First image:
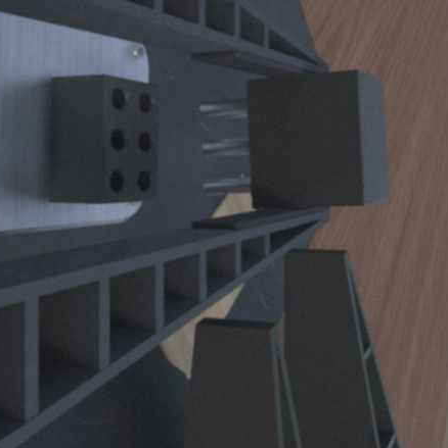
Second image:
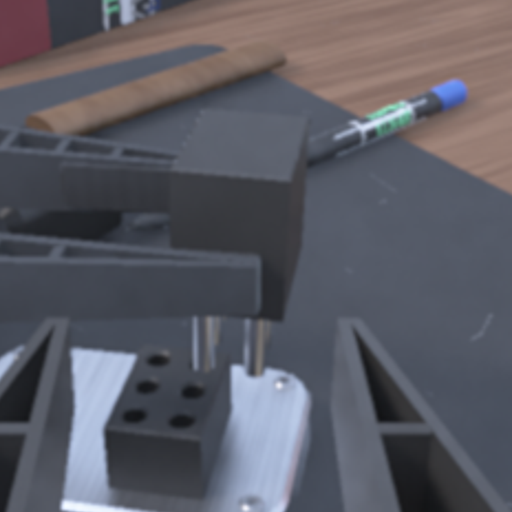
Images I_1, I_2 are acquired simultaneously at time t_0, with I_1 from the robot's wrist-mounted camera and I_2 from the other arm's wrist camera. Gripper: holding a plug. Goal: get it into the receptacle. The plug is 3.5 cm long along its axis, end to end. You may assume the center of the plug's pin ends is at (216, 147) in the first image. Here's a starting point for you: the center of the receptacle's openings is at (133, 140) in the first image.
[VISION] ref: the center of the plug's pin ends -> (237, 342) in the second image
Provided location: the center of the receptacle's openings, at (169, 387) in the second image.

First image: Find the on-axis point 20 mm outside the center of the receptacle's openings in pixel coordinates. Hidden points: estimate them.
(221, 139)

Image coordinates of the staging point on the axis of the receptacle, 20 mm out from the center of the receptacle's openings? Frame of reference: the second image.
(163, 286)

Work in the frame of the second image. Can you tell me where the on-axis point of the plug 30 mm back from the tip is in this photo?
(242, 171)

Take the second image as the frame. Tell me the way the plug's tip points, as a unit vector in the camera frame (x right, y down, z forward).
[-0.02, 0.89, 0.45]

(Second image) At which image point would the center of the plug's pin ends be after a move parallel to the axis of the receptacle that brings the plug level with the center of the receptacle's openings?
(238, 399)

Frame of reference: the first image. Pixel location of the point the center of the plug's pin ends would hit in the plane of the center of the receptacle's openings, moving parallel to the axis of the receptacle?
(170, 148)

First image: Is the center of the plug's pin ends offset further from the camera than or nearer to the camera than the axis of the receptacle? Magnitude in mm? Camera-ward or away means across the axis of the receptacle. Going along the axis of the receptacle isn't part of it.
further, 12.0 mm

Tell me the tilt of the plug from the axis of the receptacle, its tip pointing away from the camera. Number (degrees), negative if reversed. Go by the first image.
-2

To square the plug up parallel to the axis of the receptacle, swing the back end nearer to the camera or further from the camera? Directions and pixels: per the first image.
nearer

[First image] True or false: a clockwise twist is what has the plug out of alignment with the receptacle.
False

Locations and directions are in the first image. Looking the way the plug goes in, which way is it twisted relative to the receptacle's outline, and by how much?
Counterclockwise, 2°

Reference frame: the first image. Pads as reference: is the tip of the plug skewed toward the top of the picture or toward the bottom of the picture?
down
